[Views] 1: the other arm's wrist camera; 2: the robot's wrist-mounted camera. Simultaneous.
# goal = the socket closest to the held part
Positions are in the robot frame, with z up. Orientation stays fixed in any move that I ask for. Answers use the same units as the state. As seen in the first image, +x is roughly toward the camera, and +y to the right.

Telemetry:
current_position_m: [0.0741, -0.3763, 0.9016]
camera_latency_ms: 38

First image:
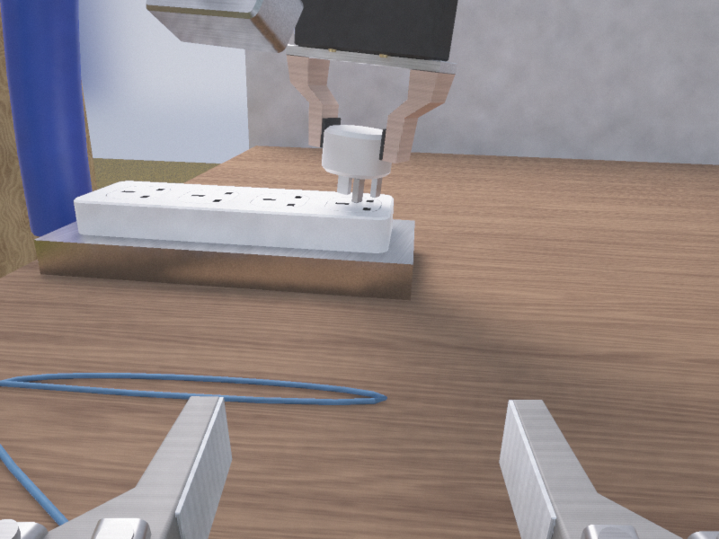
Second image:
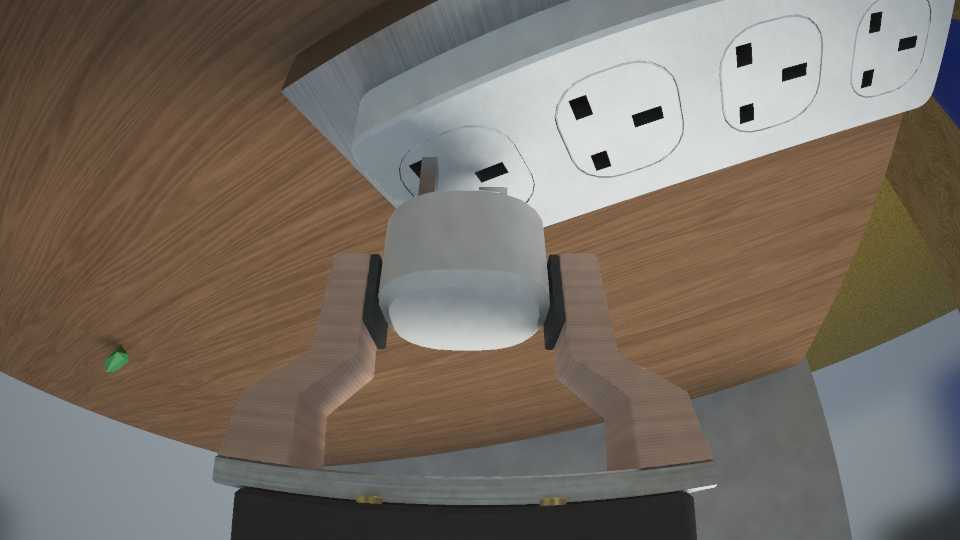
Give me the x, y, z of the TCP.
[0.0741, -0.3763, 0.9016]
